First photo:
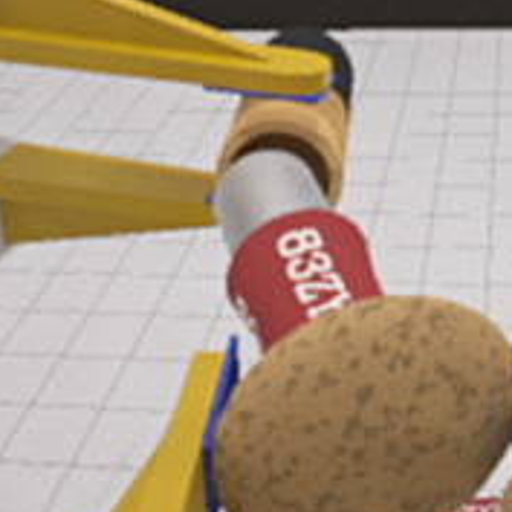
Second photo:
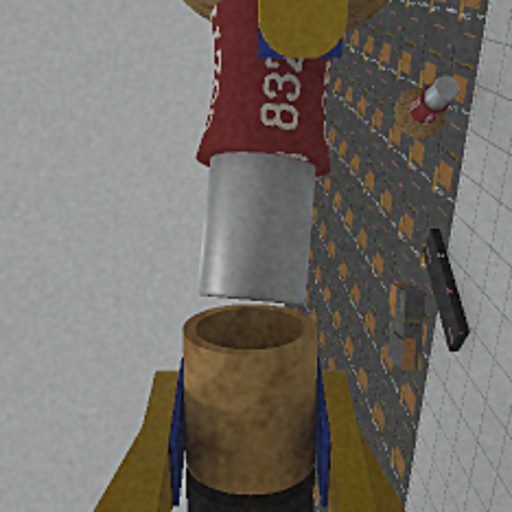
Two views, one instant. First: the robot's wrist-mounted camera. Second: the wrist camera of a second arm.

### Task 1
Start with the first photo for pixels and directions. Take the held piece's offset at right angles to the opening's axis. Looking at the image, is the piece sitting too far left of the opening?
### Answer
Yes

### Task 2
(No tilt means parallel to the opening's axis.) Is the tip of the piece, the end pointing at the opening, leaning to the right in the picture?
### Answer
No
